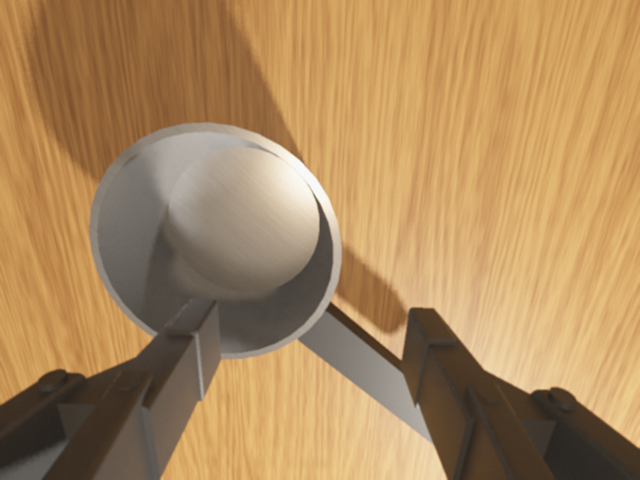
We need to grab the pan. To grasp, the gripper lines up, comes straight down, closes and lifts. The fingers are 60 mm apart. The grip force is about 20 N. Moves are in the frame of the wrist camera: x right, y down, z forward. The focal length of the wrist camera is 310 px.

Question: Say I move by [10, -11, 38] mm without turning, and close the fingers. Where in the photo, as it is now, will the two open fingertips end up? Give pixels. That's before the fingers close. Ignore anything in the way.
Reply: [269, 282] and [403, 287]

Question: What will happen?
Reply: The fingers miss it, and close on air.

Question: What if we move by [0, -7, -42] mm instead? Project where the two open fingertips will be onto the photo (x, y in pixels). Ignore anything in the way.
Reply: [148, 357] and [463, 368]
